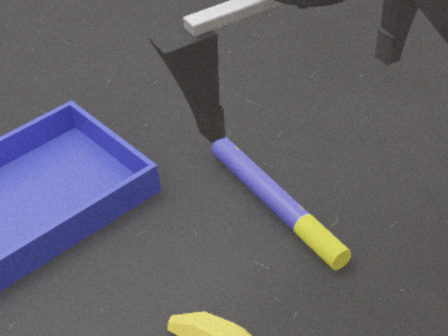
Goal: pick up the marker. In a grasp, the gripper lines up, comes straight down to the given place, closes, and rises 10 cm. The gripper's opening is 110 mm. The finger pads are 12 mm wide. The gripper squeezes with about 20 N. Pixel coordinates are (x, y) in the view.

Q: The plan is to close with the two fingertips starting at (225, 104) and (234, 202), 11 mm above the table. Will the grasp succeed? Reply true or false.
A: false
